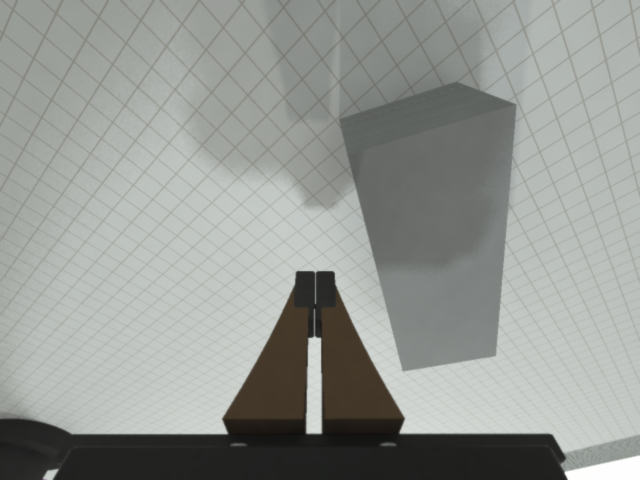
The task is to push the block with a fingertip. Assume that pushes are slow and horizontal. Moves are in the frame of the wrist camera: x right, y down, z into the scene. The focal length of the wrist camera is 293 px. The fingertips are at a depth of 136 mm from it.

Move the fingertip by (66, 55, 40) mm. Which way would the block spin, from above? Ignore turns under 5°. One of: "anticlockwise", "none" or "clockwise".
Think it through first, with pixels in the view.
The push goes from (315, 279) to (426, 361).
In the view, it goes mostly right.
The center of mass is at (425, 249). Projected to the push's height, it's at (437, 273).
The push's line passes below the center of mass.
Pushing right, below the center of mass, turns it counterclockwise.
Answer: anticlockwise

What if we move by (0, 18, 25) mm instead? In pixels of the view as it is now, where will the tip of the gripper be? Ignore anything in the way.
(316, 306)

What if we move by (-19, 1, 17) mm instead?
(279, 277)
